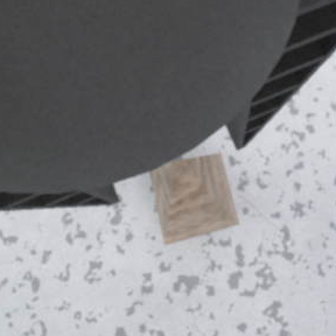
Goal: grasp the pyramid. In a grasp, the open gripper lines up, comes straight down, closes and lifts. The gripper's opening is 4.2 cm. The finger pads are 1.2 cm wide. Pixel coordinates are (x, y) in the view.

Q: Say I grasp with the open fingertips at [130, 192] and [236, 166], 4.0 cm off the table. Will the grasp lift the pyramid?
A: Yes.
